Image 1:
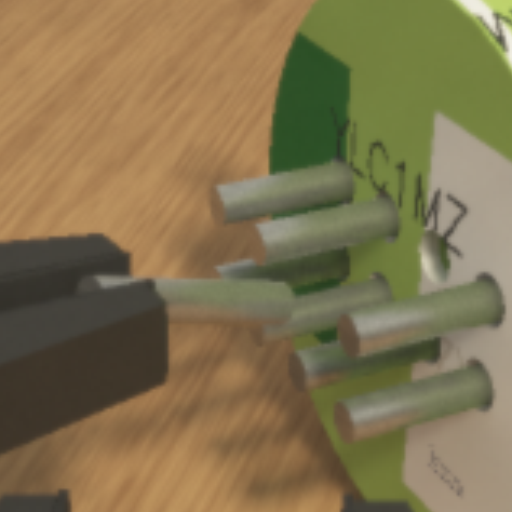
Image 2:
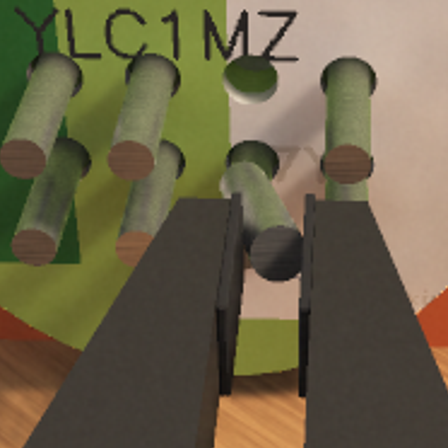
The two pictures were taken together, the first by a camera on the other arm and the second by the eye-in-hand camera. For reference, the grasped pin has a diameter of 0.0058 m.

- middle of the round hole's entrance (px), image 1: [434, 256]
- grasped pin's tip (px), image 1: [279, 303]
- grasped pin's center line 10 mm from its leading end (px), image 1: [221, 302]
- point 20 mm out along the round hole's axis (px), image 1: [305, 287]
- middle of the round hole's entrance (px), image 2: [250, 79]
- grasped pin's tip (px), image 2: [244, 185]
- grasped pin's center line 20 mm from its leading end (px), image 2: [265, 227]
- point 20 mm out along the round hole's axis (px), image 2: [239, 159]
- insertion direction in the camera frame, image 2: [0.02, -0.52, 0.85]
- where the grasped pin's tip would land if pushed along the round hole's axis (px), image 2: [256, 86]
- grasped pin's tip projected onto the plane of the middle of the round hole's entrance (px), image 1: [437, 265]
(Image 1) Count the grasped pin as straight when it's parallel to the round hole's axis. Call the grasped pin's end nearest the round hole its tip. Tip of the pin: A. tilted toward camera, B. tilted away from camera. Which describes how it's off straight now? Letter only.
B
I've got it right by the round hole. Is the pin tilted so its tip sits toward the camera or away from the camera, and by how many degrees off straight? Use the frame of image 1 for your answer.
Tip away from the camera, 20°
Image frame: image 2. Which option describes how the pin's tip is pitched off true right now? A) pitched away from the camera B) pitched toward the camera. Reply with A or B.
A
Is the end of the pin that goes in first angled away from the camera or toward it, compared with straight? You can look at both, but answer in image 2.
away
